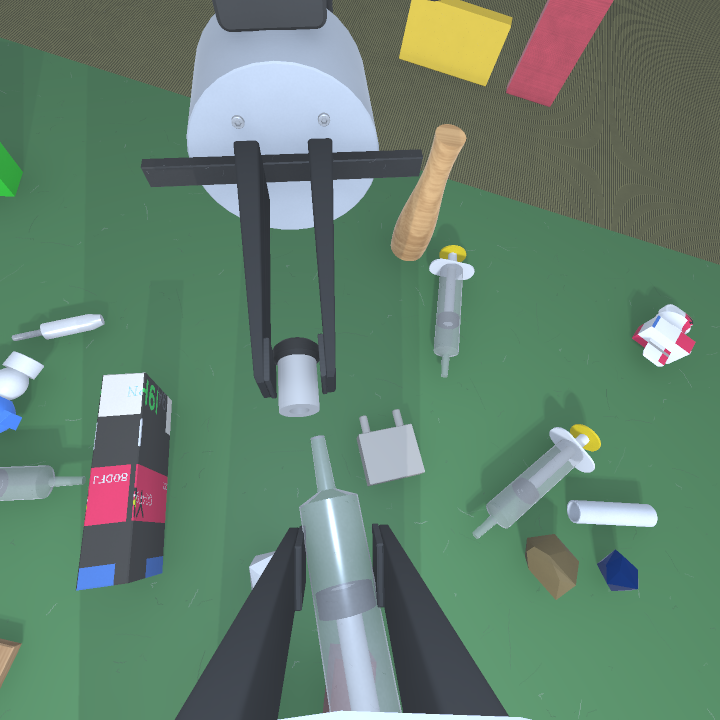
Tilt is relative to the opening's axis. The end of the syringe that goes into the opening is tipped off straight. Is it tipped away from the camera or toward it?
toward
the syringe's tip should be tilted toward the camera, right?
no
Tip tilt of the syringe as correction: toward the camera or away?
As correction, the tip should be tilted 2.9° away from the camera.
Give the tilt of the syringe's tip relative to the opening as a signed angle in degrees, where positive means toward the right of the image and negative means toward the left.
-6.2°
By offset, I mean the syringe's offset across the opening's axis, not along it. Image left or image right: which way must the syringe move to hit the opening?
Image left
